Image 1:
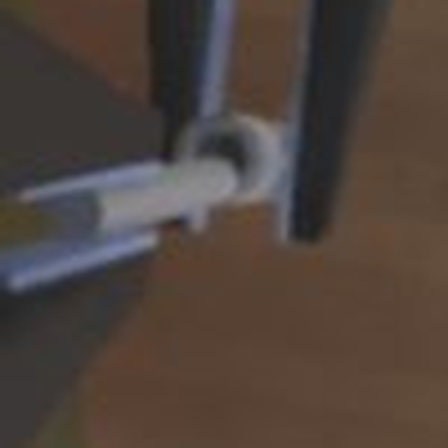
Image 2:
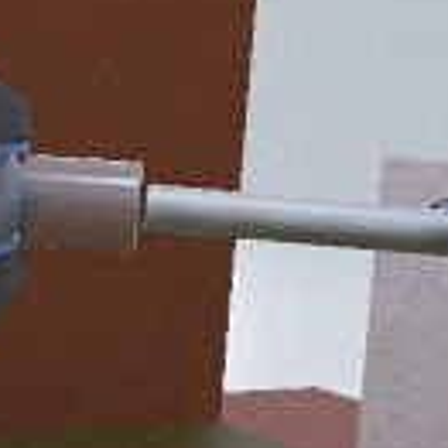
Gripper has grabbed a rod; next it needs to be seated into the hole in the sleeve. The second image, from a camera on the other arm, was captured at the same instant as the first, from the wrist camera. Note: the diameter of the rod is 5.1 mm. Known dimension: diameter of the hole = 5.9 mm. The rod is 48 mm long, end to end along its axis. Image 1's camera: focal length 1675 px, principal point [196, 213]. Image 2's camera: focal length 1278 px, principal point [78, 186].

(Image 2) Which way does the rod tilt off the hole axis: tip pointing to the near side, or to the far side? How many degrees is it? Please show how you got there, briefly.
If it were straight, the rod would be seen about 89° from end-on
It's seen about 91° from end-on
Its tail end leans 91 - 89 = 2° to the far side, so its tip points to the near side
Final answer: 2° to the near side
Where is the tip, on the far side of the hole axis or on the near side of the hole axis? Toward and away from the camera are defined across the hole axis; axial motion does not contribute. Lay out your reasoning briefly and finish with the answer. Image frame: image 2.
Image 2: tip at [146, 207], hole at [138, 208]
Image 1: tip at [213, 181], hole at [218, 159]
Let g be the gap along the axis, d the offset away from image 2's camera, and s the offset downward in image 2
s ≈ -0.1 mm
In image 2 it looks 0.9 mm out along the axis: 1.0 g + 0.03 d = 0.9
In image 1 it looks 2.4 mm across the axis (down is positive): 0.99 d - 0.14 s = 2.4
Solving: g = 0.8 mm, d = 2.4 mm
Final answer: Far side
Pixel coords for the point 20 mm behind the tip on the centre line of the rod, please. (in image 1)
[164, 192]
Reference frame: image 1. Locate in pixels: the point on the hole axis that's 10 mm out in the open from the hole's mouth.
[197, 158]
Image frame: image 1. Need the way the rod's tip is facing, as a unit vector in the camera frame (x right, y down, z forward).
[0.25, -0.07, 0.97]
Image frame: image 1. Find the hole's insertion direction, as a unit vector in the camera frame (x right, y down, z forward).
[0.22, -0.02, 0.97]
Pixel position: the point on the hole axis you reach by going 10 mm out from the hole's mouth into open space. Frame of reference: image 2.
[231, 214]
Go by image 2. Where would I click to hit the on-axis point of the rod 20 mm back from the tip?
[329, 223]
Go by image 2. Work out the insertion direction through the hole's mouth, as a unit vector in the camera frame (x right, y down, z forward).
[-0.99, -0.07, 0.08]
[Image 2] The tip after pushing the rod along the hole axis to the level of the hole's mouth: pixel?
[138, 206]
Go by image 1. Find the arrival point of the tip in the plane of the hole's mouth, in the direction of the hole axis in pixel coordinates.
[215, 181]
